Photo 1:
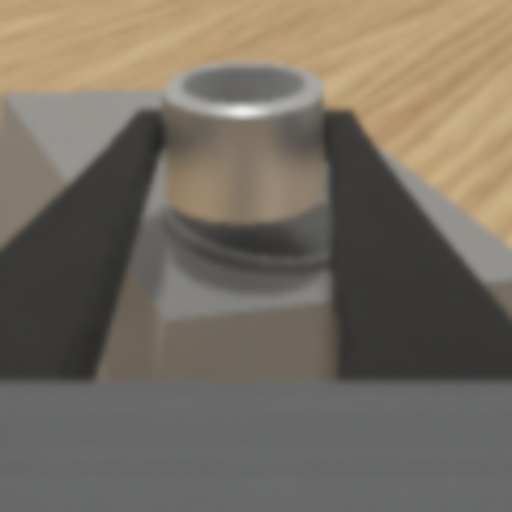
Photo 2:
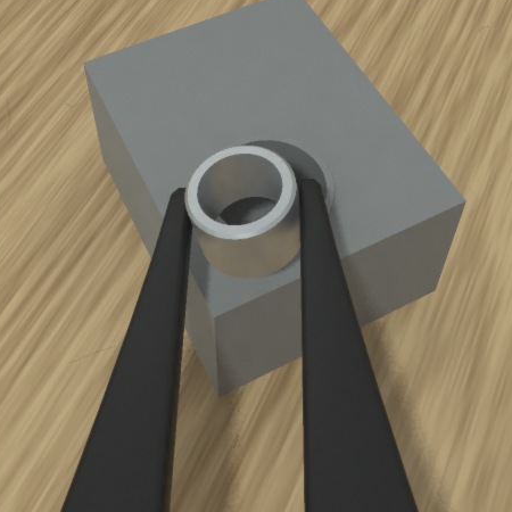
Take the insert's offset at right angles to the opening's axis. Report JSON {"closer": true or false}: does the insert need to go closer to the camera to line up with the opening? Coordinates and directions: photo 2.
{"closer": false}
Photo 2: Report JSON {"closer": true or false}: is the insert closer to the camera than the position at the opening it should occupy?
{"closer": true}
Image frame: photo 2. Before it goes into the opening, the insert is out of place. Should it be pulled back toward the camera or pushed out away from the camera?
Pushed out
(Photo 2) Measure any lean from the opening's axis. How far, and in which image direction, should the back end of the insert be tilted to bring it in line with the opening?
10° to the right
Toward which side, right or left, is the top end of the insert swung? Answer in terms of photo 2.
left
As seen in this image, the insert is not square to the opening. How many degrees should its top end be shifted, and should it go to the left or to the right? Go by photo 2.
10 degrees, to the right
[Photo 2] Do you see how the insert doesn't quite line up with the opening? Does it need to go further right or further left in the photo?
It needs to go further right.
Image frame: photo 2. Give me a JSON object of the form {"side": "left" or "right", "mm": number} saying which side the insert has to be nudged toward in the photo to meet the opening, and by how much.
{"side": "right", "mm": 3.4}
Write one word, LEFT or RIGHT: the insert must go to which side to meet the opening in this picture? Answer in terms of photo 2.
RIGHT
